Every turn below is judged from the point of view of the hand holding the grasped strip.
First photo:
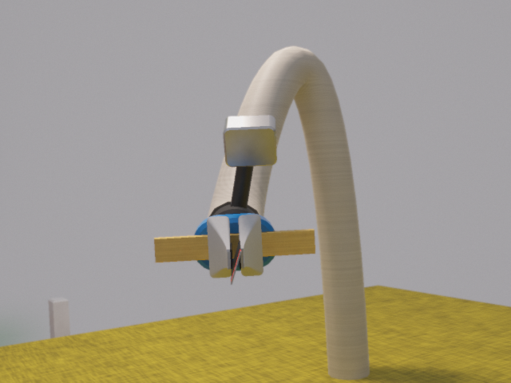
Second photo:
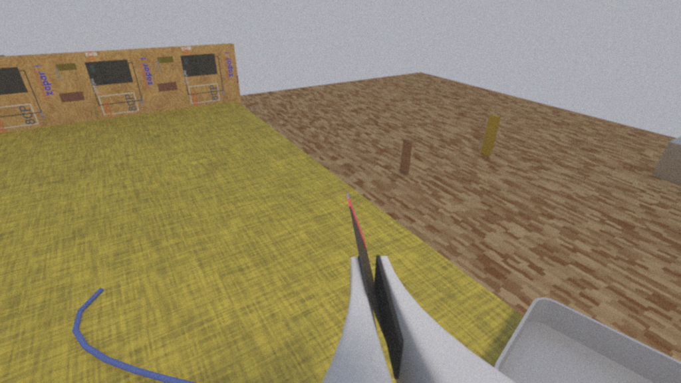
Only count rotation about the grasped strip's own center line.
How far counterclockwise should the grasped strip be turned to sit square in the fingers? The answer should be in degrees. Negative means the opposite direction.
-19

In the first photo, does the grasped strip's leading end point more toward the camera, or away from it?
toward
